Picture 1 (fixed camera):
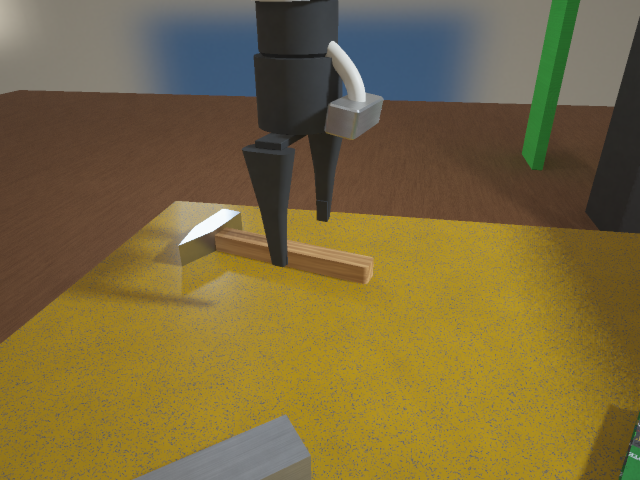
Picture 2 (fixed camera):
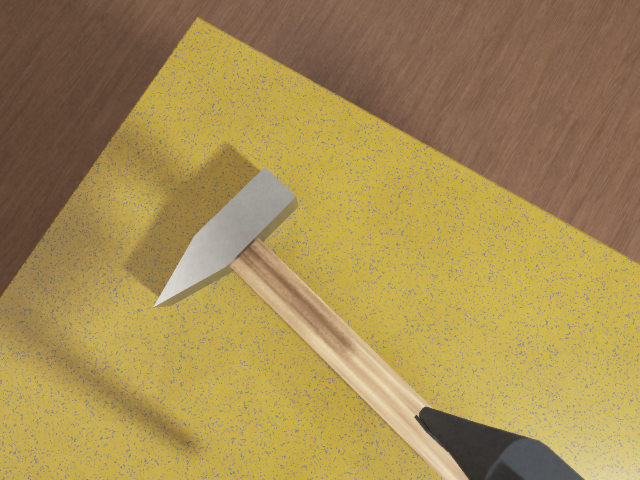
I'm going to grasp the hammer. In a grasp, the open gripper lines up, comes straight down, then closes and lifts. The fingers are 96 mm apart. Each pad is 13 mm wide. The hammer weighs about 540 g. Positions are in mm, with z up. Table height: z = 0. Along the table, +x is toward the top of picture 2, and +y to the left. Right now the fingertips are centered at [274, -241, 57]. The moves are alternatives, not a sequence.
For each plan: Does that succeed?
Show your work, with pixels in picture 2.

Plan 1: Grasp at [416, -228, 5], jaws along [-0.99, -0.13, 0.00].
Open fingertips: [319, 163] and [338, 305]
Their height above the table: 5 mm
Way in: a finger hits the hammer at [330, 307].
Answer: No.

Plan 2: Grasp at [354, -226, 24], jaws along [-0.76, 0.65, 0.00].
Open fingertips: [272, 395] and [377, 269]
Their height above the table: 24 mm
Way in: clear.
Between the pads: nothing. They close 3 mm short of it.
Answer: No.
